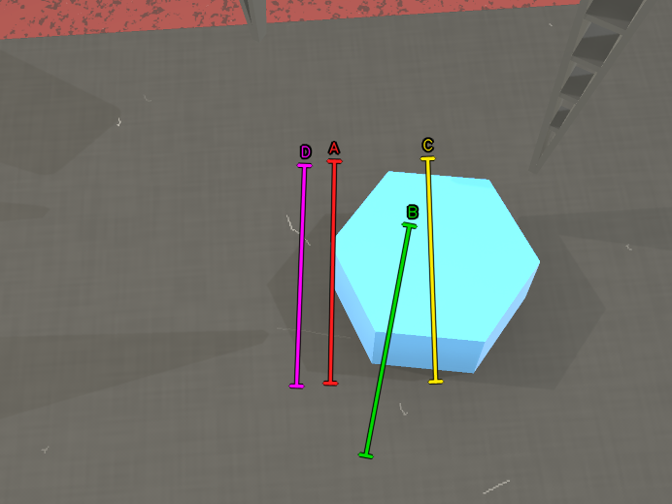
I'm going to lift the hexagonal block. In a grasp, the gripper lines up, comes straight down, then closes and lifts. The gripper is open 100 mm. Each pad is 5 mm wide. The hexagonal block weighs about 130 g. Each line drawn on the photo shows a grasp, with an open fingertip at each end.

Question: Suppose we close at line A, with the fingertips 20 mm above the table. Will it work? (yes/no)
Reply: no
